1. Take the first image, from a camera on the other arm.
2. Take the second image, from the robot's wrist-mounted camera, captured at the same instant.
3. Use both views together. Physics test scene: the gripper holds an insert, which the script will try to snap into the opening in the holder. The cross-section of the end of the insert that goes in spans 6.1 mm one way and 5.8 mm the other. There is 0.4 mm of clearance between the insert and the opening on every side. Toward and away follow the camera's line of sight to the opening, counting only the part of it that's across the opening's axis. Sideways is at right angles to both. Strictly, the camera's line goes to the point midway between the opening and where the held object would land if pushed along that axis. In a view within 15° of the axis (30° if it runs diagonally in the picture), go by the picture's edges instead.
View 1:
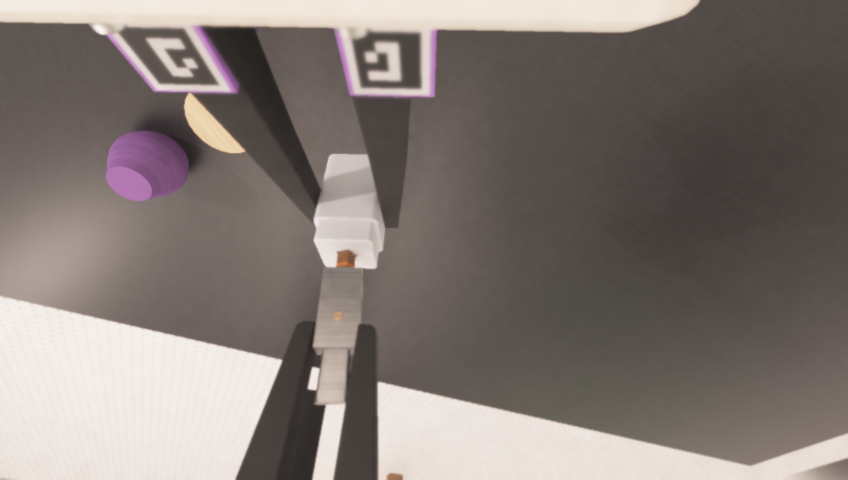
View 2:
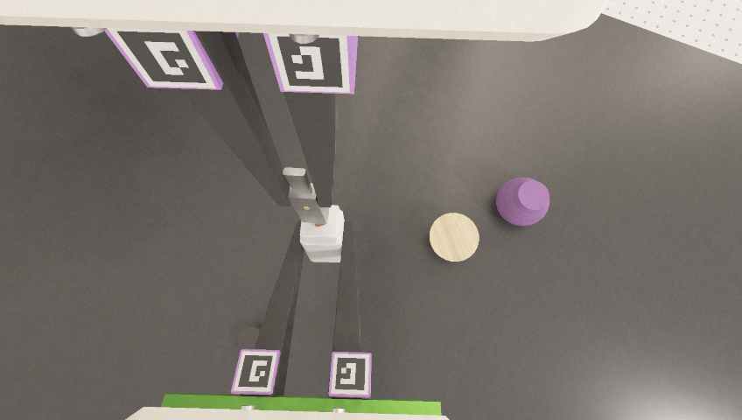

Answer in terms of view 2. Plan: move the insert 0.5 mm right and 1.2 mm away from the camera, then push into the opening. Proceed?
Not yet. Swing the insert's tail end 3.2 degrees right, pivoting on its tip. Turn it 5.1 degrees counterclockwise, as seen from its tail end. Then make that move, and guide it straight in.

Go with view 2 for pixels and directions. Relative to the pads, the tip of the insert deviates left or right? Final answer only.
right
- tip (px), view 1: [346, 254]
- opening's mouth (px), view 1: [346, 255]
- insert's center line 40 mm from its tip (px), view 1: [334, 377]
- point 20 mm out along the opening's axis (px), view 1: [337, 310]
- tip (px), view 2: [319, 222]
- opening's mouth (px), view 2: [319, 220]
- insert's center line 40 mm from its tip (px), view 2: [298, 181]
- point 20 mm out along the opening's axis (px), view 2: [313, 202]
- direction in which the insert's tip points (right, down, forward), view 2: [0.07, 0.45, 0.89]
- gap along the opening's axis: 0.6 mm
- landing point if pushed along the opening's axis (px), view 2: [319, 222]
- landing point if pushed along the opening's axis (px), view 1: [346, 253]
